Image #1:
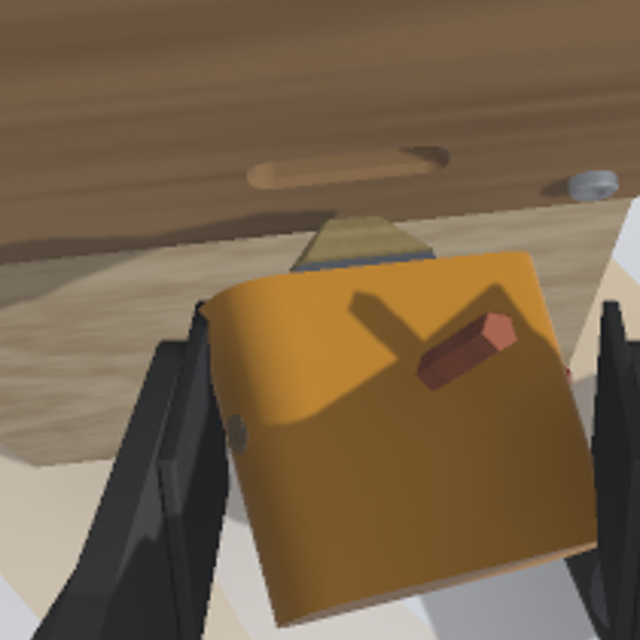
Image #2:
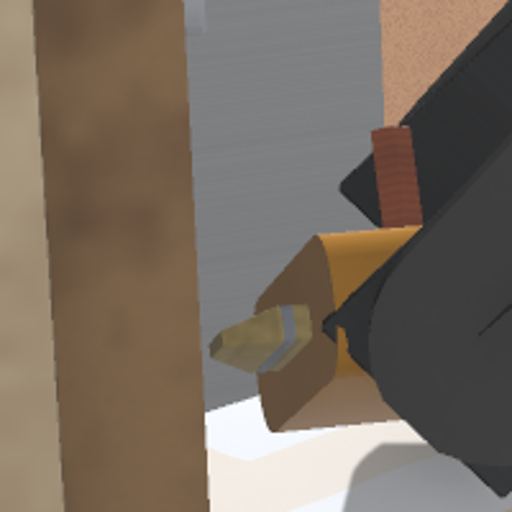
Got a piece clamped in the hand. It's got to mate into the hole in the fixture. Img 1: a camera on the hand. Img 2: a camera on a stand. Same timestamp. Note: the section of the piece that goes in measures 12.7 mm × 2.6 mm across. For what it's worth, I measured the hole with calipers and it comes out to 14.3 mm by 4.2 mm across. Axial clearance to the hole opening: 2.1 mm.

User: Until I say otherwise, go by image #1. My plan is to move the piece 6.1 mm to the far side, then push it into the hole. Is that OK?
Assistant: Not yet. That move goes the wrong way. Tilt the piece's rear end 10° left, pivoting on its tip. Turn it 30° counterclockwise, as seen from its rear end. Move the piece 6.1 mm to the near side. Then slide it straight in.
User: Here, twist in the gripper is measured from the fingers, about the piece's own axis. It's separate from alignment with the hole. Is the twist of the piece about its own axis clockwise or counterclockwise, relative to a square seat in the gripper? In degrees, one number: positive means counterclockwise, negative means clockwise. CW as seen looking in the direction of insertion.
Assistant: -31
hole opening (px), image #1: (348, 167)
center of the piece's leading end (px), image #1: (351, 220)
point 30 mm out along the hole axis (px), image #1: (389, 555)
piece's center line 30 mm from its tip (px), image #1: (454, 580)
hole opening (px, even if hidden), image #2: (182, 264)
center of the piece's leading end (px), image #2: (215, 345)
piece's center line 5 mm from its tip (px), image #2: (284, 338)
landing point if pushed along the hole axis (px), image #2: (186, 346)
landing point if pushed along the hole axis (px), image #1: (348, 196)
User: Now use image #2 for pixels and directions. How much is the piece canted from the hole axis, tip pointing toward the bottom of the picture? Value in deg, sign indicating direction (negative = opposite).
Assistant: 2
